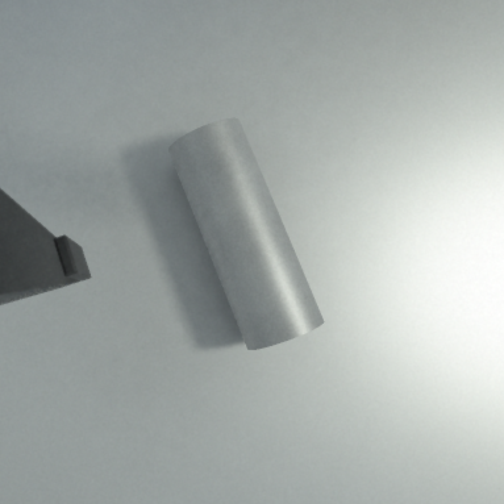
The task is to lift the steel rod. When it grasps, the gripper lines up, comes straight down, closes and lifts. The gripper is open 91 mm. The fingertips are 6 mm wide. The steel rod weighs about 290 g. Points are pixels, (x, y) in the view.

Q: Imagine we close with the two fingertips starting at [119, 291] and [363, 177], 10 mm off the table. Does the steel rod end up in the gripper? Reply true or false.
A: true
